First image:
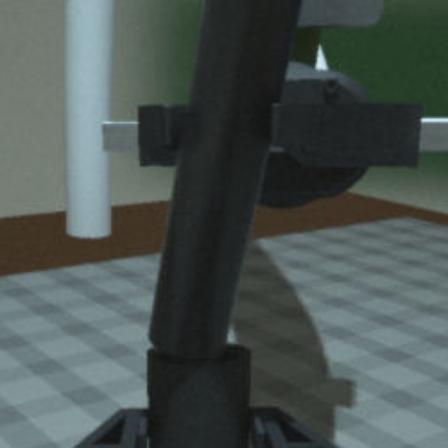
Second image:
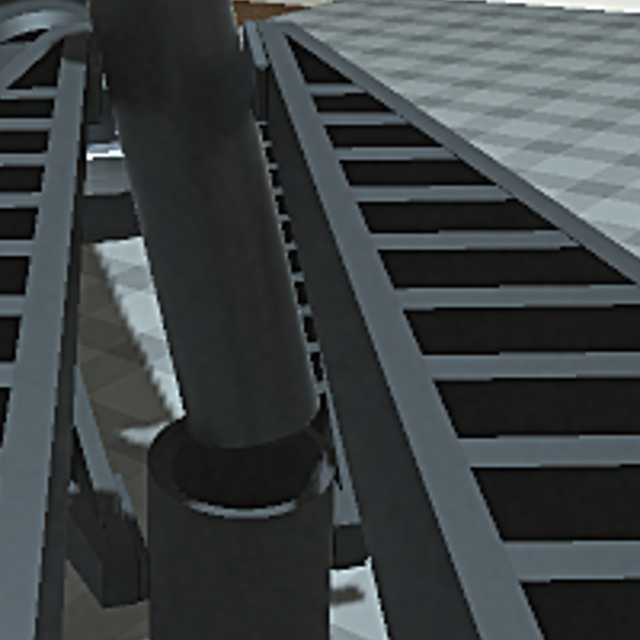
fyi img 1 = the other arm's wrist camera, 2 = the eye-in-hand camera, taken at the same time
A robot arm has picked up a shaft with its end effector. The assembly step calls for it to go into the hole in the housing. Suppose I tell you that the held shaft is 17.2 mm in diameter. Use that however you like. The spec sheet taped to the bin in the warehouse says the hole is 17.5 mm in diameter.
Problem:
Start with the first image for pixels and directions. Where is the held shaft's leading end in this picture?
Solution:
x=185, y=347

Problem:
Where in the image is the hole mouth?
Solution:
x=198, y=352

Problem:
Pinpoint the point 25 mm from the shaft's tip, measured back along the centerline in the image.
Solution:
x=207, y=237

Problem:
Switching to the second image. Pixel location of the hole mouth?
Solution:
x=240, y=458

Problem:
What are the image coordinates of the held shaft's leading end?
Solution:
x=256, y=424

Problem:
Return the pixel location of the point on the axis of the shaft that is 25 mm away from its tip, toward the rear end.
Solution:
x=213, y=240

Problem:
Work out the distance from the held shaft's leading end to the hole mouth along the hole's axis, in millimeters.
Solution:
2.0

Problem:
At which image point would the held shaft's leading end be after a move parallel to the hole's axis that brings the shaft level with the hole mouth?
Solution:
x=255, y=438

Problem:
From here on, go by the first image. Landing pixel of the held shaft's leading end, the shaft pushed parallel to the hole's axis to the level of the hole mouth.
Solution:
x=185, y=356

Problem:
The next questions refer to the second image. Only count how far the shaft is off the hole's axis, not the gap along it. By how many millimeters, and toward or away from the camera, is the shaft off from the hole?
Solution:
4.4 mm away from the camera.

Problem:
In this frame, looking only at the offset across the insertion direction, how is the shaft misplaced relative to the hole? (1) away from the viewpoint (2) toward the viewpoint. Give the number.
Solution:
1

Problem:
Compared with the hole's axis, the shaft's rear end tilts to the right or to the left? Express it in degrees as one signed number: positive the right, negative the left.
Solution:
-13.0

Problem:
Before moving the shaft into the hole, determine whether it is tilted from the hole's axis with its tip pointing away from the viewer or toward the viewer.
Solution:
toward

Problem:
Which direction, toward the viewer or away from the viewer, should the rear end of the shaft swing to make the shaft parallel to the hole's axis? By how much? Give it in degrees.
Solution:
7.5° toward

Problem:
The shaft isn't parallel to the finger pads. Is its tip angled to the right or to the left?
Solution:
right

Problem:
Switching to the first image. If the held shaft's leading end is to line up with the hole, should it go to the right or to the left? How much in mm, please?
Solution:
3.0 mm right

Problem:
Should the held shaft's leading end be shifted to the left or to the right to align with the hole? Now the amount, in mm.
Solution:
3.0 mm right
